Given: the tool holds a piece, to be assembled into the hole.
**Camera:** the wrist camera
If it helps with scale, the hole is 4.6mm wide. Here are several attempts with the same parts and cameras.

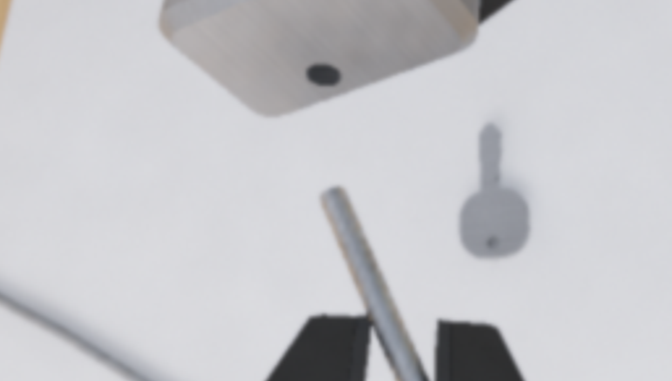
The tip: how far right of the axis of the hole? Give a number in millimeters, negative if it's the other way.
3.2

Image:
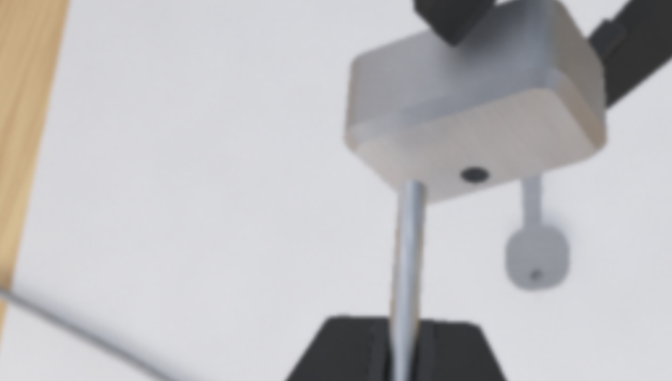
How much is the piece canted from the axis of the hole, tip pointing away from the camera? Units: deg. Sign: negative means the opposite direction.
0.1
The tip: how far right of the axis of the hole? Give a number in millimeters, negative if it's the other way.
-9.4

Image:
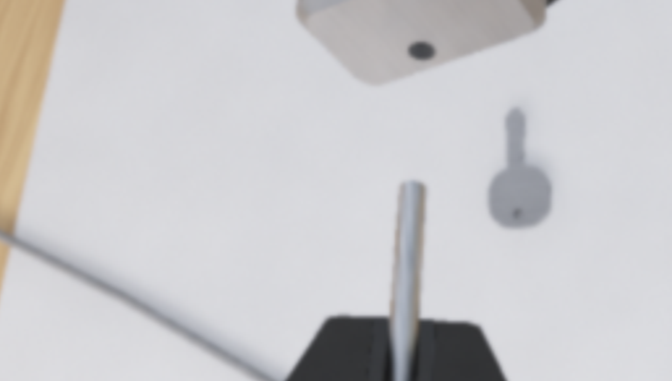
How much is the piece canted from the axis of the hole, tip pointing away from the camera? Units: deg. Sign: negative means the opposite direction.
0.0
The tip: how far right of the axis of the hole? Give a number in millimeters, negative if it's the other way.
0.0

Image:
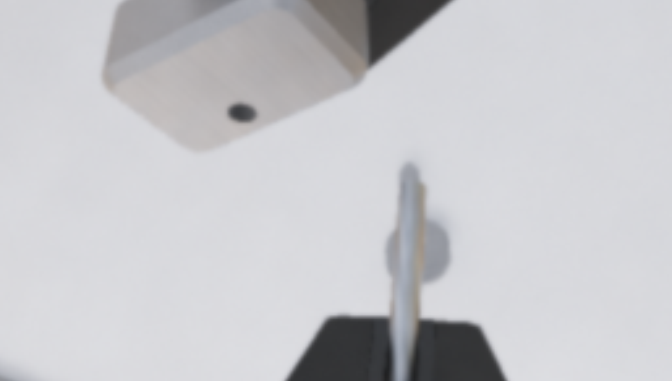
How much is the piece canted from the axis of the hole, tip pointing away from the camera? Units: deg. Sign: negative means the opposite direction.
-3.9
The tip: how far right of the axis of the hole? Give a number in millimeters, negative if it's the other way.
26.0

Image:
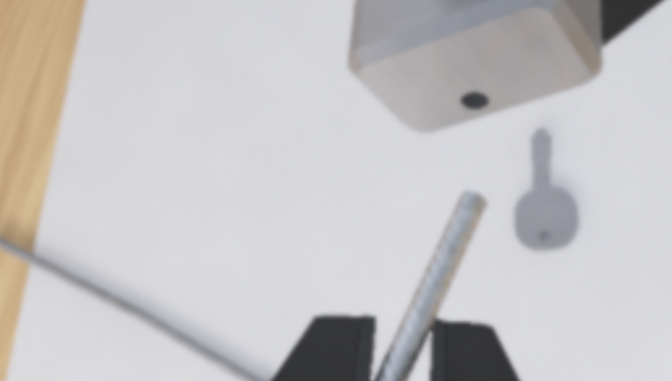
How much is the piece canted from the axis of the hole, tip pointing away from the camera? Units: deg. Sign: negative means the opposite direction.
2.1
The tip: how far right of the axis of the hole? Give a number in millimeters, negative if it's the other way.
0.3

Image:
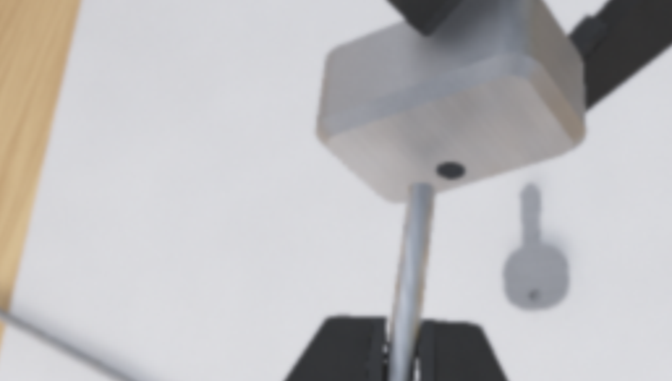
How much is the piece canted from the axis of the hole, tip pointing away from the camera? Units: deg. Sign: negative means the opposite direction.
-1.0
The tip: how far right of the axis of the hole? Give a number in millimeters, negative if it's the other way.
-4.1

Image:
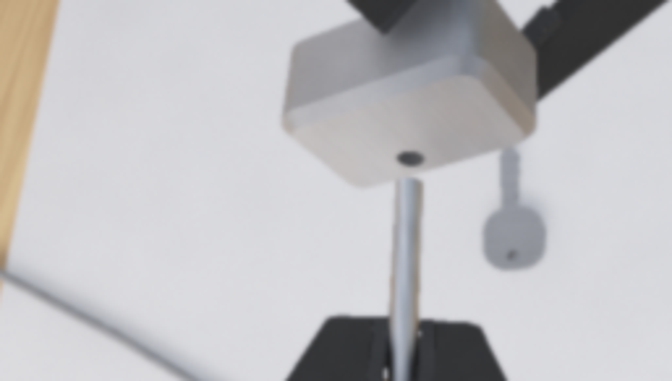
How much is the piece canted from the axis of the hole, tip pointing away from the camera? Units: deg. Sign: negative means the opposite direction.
-2.3
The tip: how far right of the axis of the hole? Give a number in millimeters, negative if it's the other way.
0.1
